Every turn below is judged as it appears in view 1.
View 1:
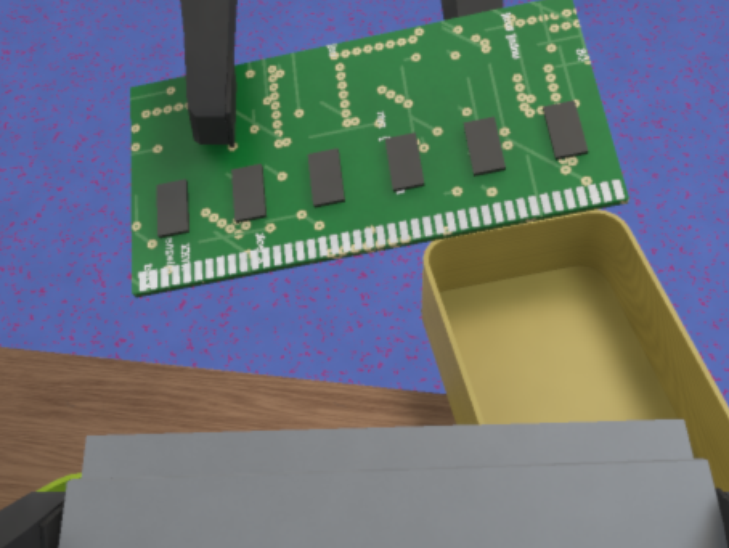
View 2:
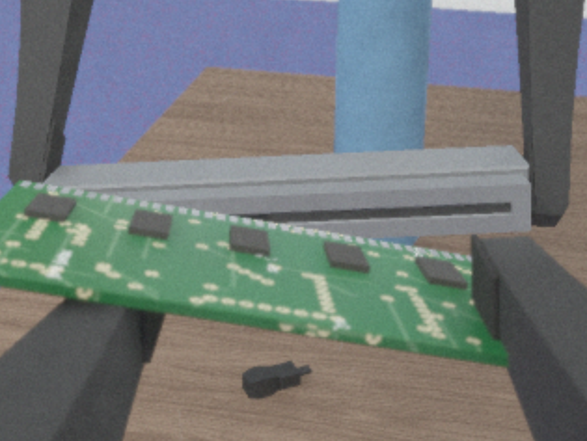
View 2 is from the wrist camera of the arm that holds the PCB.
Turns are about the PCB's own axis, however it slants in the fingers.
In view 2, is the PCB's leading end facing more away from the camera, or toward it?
away
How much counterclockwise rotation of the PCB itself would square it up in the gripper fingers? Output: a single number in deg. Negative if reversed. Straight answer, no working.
-13.5
